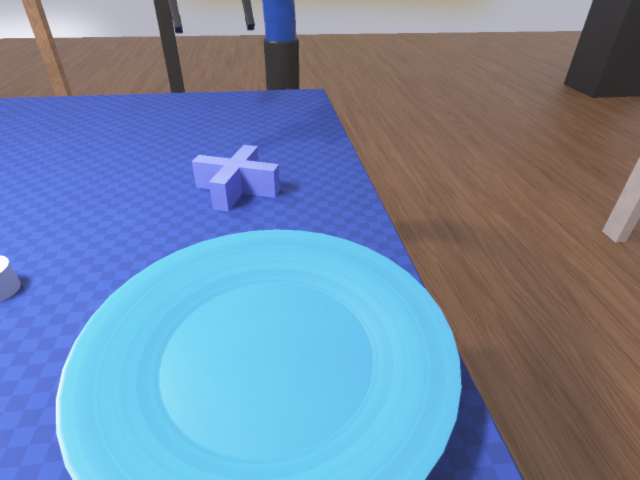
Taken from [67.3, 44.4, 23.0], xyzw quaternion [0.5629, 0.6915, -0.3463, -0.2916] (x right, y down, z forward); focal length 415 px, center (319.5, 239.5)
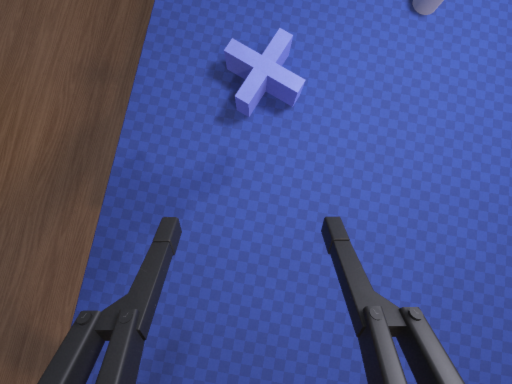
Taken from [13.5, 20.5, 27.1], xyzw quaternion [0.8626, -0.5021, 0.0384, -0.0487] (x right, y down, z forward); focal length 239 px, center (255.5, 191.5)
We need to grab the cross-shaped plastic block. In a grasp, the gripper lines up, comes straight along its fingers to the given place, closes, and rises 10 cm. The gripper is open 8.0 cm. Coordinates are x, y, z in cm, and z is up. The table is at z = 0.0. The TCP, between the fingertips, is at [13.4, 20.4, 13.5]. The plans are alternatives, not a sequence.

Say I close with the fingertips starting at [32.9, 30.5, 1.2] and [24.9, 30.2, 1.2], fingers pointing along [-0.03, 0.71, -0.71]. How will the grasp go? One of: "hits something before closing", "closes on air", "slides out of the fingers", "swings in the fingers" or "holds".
hits something before closing

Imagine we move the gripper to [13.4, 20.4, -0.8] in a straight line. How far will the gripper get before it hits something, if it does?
About 13.1 cm

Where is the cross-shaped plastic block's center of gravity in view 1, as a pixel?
[236, 176]

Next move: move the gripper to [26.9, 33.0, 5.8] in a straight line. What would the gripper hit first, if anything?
Nothing

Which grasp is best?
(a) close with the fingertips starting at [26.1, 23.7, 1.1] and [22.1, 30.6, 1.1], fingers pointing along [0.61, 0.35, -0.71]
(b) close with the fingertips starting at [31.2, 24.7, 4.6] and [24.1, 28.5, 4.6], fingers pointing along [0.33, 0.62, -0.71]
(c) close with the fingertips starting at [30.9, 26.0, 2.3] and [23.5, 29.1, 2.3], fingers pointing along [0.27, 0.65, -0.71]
(c)

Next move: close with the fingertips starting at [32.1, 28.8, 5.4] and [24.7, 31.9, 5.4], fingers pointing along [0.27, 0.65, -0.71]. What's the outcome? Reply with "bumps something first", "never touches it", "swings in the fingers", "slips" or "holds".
never touches it

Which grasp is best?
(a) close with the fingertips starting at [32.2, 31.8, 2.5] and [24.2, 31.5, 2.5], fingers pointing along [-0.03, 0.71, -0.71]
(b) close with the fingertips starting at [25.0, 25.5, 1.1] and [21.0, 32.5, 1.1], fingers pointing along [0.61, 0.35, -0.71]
(a)

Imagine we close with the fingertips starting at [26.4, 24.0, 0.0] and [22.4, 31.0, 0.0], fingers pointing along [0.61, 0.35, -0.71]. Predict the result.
A finger hits the table on the way in.

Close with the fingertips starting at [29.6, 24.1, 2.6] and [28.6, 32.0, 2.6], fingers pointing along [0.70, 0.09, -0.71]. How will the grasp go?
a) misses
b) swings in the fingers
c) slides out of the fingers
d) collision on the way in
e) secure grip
d
